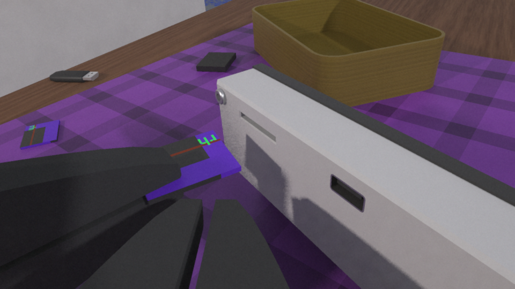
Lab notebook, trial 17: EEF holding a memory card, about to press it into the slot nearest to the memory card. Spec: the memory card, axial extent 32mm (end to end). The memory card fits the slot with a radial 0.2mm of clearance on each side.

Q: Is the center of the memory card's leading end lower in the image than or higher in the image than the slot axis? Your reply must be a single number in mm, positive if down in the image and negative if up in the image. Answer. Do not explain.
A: 3.6
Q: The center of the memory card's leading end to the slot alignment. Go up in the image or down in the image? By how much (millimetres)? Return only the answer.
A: up, 3.6 mm
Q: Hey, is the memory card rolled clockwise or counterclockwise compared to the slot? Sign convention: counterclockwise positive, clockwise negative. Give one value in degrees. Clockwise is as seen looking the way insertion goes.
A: -5.2
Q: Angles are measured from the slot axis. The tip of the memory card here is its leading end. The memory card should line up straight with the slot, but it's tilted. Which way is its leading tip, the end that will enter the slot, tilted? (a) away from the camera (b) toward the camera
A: b
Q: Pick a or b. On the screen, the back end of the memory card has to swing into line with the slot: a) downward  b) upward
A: a
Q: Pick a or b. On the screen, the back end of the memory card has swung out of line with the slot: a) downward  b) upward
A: b
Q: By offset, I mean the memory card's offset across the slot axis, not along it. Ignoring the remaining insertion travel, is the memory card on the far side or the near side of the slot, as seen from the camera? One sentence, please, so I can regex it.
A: It is on the near side.
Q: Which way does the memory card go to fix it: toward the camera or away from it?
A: Away from the camera, 1.7 mm.
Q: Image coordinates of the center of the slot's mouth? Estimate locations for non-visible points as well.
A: (256, 126)
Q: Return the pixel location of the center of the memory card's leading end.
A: (226, 149)
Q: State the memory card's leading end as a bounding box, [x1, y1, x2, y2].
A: [213, 129, 241, 170]
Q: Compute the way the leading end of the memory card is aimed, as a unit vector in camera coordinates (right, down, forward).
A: [0.88, -0.31, 0.36]
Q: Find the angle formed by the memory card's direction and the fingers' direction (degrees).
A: 9.3 degrees
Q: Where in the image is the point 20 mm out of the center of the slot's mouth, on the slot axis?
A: (210, 144)
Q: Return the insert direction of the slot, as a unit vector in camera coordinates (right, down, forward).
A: [0.83, -0.35, 0.43]
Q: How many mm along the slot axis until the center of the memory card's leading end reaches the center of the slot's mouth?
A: 15.4 mm
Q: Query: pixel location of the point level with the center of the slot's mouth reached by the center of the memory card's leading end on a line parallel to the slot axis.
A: (261, 134)
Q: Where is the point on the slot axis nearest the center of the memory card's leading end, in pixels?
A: (221, 140)
